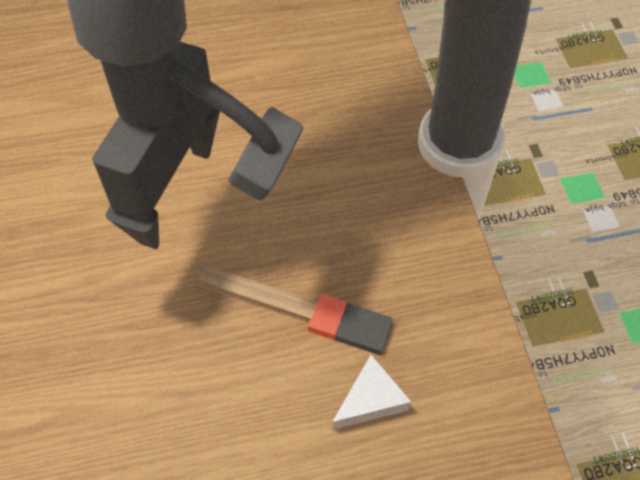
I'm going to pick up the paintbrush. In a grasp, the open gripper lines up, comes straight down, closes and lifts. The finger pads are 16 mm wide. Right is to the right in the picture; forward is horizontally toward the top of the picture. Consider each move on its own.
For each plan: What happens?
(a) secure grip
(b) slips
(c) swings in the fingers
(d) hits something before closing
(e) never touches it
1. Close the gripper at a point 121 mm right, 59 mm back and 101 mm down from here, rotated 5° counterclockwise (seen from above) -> a
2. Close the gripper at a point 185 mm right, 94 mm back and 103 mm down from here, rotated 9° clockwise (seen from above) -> d
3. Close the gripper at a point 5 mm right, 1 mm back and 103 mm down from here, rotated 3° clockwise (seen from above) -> e
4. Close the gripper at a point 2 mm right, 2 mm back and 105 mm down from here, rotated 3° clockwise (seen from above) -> e
